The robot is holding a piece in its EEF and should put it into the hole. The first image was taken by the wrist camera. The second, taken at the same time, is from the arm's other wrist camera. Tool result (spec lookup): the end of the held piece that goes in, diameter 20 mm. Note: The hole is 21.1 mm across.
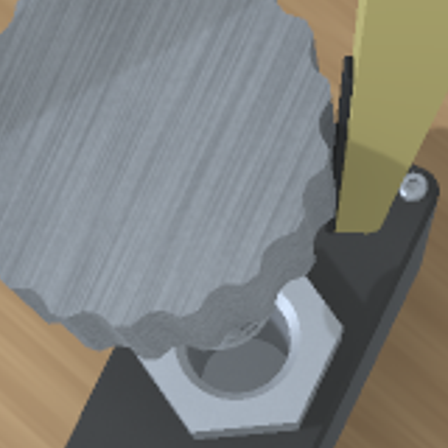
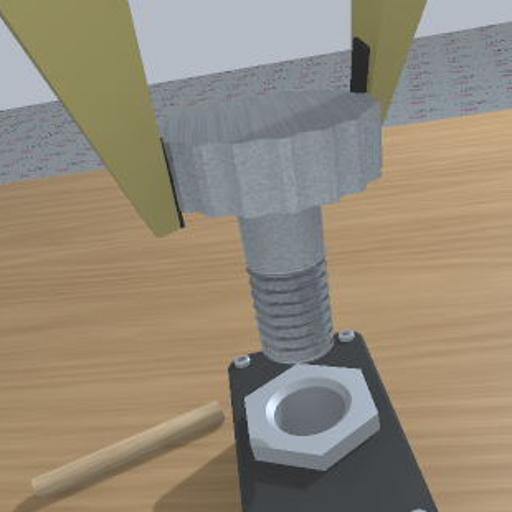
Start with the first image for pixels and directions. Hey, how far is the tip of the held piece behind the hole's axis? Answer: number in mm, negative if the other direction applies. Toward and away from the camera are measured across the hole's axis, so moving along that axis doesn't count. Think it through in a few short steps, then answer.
The first image: leading end at (220, 298), hole at (237, 338)
The second image: leading end at (298, 345), hole at (308, 405)
Let g be the gap along the axis, d the offset away from the first image's camera, and s the offset to the right in the first image
s ≈ -1.2 mm
In the first image it looks 7.3 mm out along the axis: 0.34 g + 0.94 d + 0.01 s = 7.3
In the second image it looks 16.1 mm out along the axis: 0.76 g - 0.5 d - 0.41 s = 16.1
Solving: g = 20.7 mm, d = 0.3 mm
Final answer: 0.3
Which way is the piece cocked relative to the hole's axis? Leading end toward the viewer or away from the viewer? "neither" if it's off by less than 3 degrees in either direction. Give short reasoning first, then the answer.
If it were straight, the piece would be seen about 22° from end-on
It's seen about 23° from end-on
Its top leans 23 - 22 = 1° away from the viewer, so its leading end points toward the viewer
Final answer: neither
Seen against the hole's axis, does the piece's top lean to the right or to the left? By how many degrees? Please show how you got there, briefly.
Leading end at (220, 298)
50 mm back along its center line: (148, 159)
If it were straight, that would be at (184, 149)
The difference has a component of 38.0 px to the left
At about 7.85 px/mm, that's 38.0 / 7.85 = 4.8 mm
Its top leans asin(4.8 / 50) = 6° that way, so its leading end points to the right
Final answer: Left, 6 degrees
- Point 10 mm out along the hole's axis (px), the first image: (232, 319)
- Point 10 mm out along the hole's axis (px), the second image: (301, 378)
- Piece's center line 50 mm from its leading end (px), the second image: (269, 147)
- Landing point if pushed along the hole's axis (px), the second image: (311, 403)
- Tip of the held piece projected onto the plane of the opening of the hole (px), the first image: (230, 338)
